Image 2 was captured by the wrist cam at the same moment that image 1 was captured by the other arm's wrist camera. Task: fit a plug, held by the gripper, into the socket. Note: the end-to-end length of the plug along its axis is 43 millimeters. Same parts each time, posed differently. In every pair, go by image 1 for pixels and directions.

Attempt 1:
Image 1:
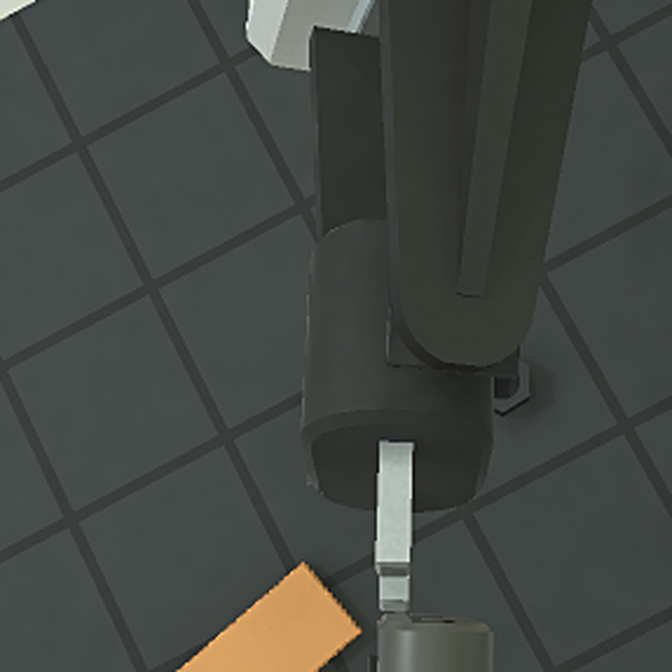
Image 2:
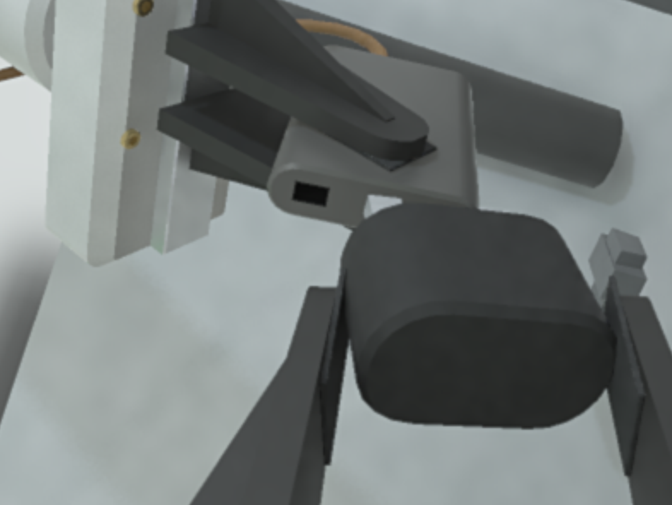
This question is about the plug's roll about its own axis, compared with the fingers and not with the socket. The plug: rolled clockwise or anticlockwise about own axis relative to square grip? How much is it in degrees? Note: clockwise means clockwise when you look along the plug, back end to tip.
Clockwise, 14°

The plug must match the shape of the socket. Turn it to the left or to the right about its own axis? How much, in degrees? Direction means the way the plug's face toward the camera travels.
Right, 1°

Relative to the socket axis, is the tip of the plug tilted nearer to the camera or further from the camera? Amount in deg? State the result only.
Nearer, 12°
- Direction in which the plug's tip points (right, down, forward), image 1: [-0.03, 0.94, -0.33]
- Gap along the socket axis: 3.0 mm

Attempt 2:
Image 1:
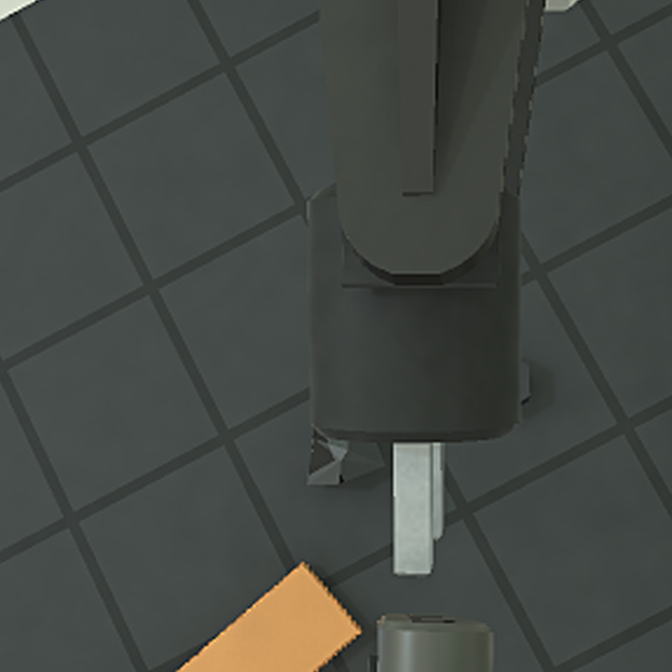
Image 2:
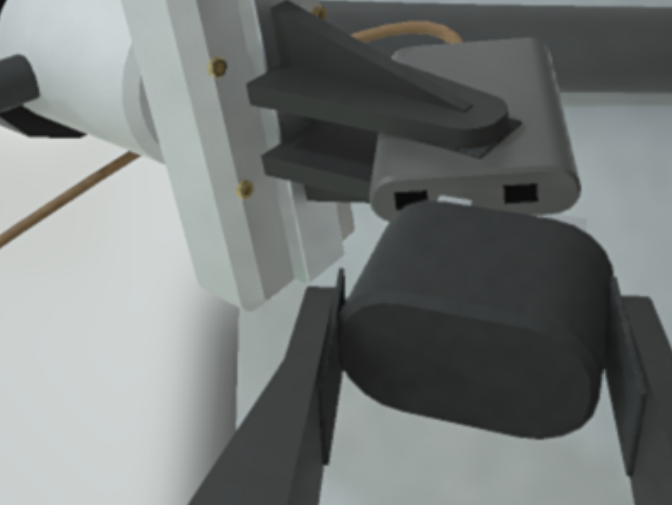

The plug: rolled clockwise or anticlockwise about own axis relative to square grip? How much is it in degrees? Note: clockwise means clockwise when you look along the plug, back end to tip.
0°

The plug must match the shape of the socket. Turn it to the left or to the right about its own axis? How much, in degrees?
Right, 6°

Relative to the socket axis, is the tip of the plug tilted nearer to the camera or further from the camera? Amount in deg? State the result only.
Further, 13°
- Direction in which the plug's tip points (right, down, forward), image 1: [0.01, 0.99, 0.11]
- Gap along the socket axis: 7.9 mm

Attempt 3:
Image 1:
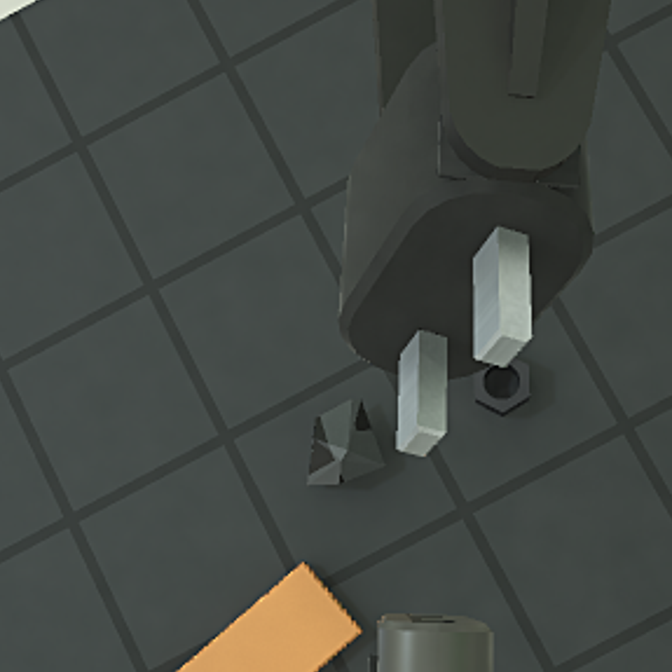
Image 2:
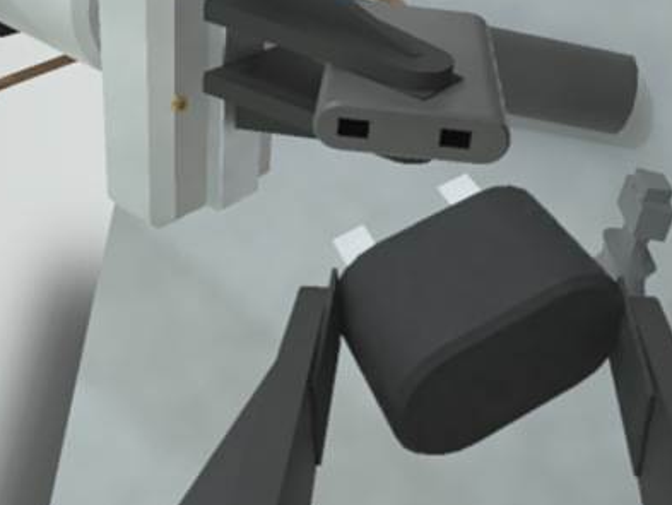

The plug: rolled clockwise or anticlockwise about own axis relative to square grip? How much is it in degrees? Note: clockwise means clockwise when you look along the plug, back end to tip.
Anticlockwise, 15°

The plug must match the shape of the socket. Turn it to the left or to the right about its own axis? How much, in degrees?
Left, 22°

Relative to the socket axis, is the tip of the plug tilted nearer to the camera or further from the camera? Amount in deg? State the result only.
Nearer, 25°
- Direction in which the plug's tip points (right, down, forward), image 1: [-0.04, 0.85, -0.53]
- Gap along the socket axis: 25.7 mm

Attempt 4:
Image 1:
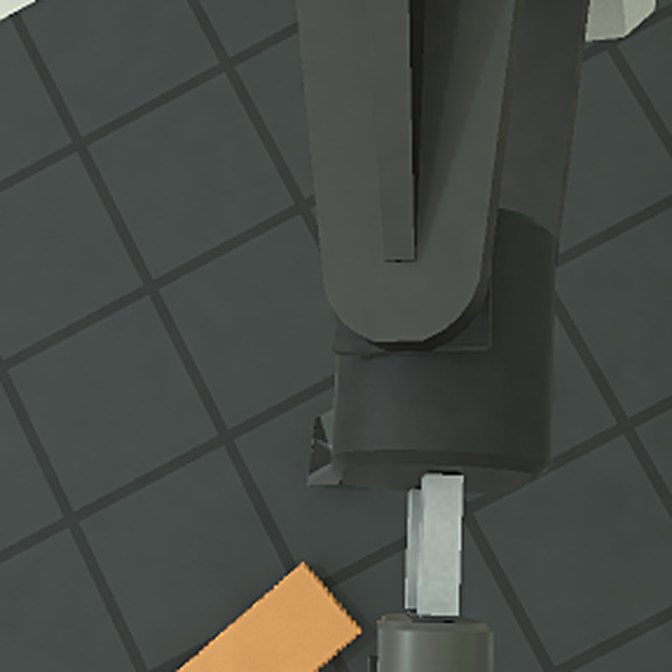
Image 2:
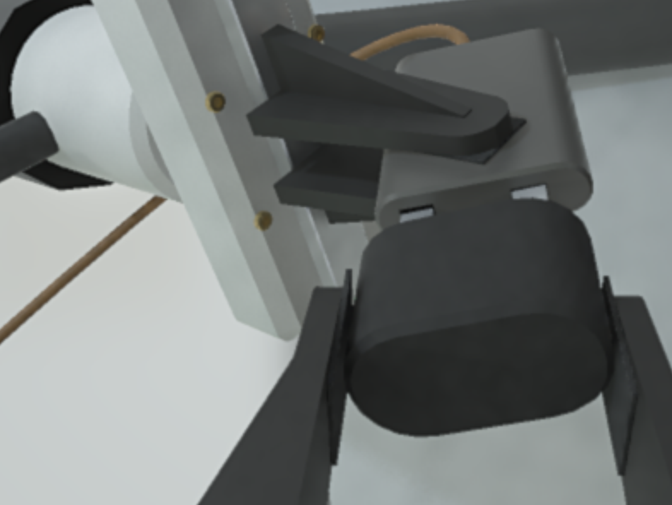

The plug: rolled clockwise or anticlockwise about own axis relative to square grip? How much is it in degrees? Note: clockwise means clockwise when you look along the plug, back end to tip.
Anticlockwise, 17°

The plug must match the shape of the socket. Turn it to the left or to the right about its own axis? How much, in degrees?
Left, 2°

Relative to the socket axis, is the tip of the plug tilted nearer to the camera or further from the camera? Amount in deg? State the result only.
Further, 1°
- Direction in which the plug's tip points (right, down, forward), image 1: [-0.04, 0.99, -0.11]
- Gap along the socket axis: 0.3 mm

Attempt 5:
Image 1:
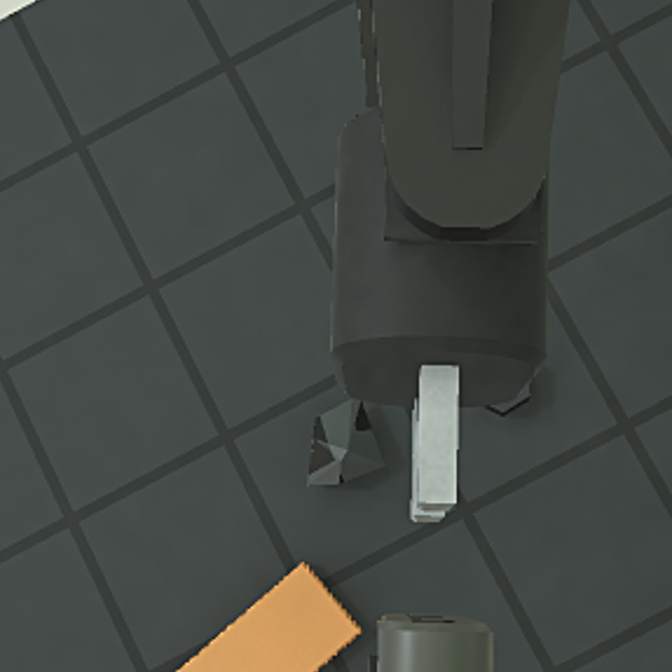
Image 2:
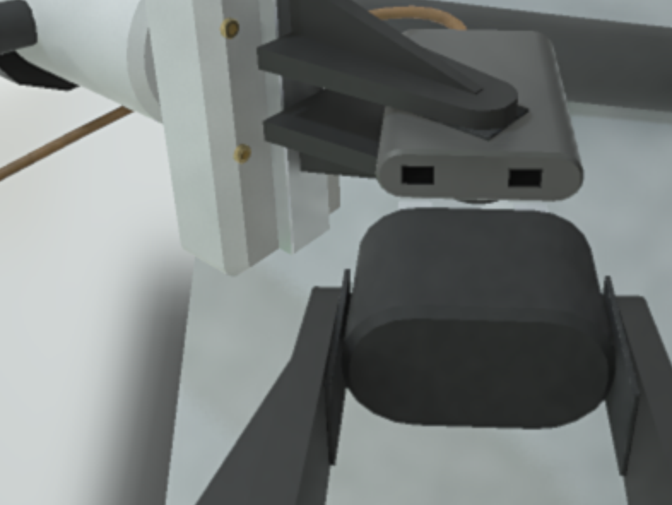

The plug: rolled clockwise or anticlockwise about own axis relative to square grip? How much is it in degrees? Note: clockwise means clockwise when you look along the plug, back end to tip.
0°

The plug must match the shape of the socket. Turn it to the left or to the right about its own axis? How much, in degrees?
0°

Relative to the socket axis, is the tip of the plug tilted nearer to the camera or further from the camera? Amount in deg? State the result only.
0°
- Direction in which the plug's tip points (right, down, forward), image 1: [-0.03, 0.99, -0.12]
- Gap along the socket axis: 11.9 mm
